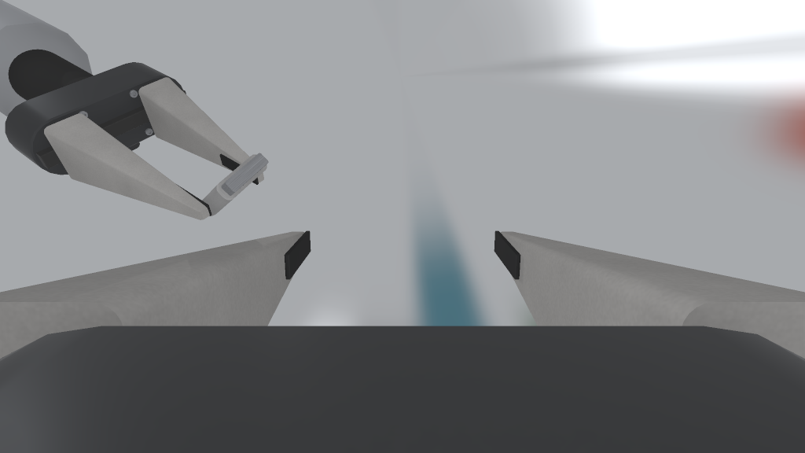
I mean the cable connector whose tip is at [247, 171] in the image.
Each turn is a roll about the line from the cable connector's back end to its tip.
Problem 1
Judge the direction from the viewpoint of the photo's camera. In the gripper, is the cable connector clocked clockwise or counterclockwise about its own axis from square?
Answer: Counterclockwise
